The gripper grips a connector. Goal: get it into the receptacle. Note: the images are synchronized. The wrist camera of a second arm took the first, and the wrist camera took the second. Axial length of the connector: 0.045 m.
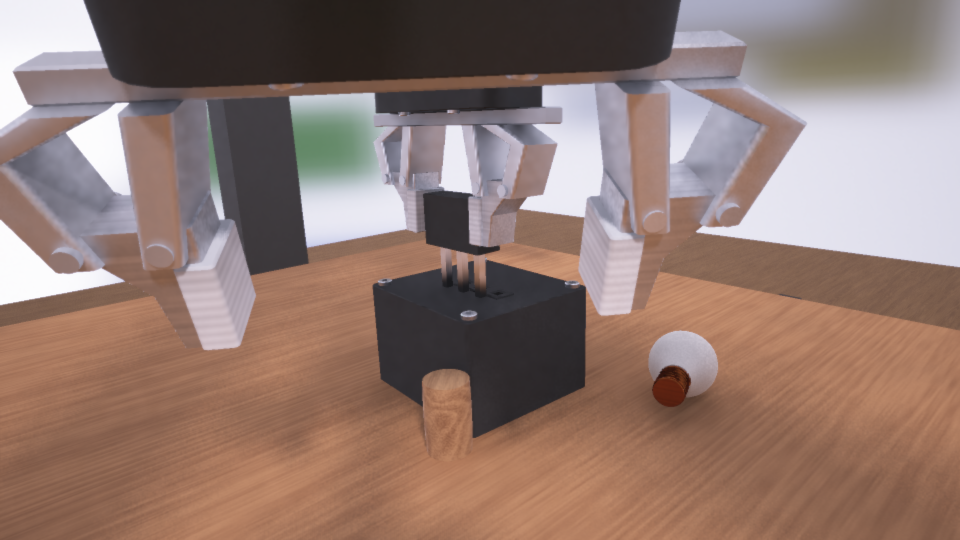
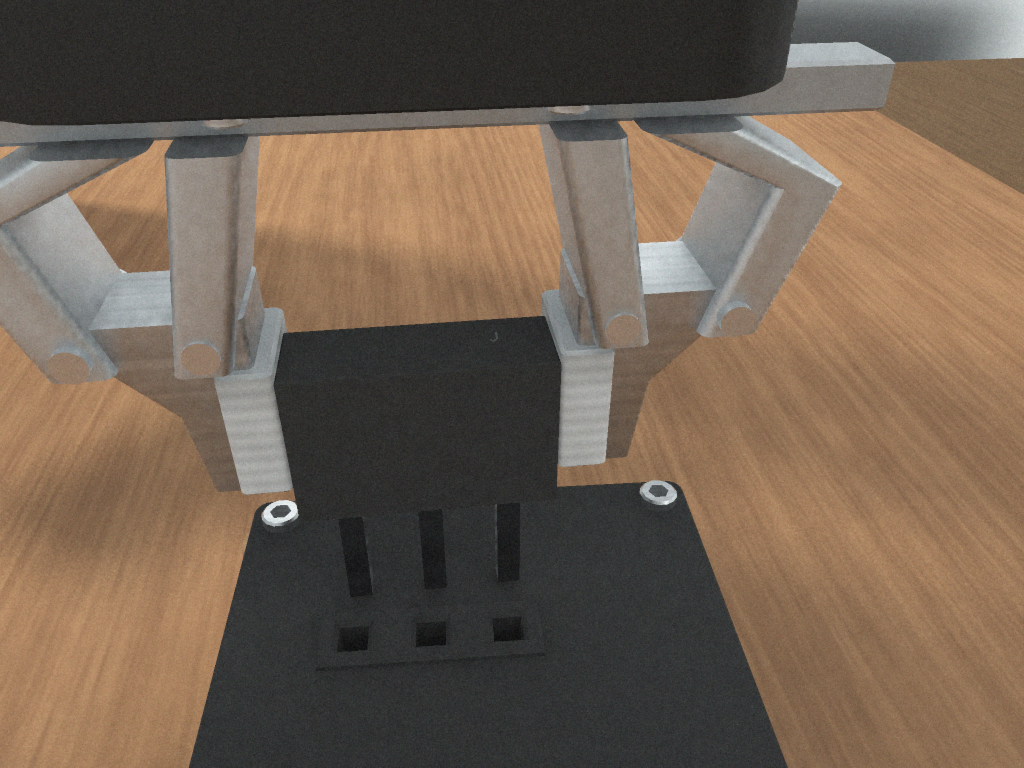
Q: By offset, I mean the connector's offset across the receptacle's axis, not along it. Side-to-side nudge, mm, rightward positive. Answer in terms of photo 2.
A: -1 mm
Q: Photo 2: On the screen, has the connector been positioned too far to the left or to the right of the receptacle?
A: It has been positioned too far to the right.
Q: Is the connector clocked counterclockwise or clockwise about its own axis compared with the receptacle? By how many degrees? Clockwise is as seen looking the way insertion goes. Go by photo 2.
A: counterclockwise, 3 deg
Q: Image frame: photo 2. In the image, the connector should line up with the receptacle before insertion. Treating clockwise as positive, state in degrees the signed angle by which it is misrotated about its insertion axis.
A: -3°
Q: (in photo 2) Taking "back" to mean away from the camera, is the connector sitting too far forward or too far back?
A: too far back
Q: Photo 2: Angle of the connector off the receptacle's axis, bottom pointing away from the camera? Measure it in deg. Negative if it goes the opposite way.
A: 0
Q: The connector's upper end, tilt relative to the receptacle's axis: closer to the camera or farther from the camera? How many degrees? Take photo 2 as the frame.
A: 0 deg
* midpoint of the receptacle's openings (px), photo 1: (481, 287)
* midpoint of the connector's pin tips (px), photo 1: (463, 291)
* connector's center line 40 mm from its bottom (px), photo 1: (459, 206)
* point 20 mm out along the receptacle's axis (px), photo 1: (480, 246)
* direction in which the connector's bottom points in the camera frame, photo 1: [0.04, 0.97, 0.26]
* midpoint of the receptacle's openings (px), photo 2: (430, 630)
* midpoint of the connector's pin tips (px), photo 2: (435, 580)
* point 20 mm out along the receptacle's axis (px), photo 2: (423, 536)
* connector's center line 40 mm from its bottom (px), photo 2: (420, 378)
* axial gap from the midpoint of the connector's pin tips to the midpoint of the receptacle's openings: 0 mm
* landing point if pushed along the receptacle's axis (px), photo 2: (435, 581)
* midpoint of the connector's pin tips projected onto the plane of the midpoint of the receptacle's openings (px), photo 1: (463, 291)
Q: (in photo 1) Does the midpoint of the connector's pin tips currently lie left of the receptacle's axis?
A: yes
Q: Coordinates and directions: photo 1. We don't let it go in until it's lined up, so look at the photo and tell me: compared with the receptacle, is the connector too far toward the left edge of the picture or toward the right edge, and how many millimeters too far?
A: Toward the left edge, 9 mm
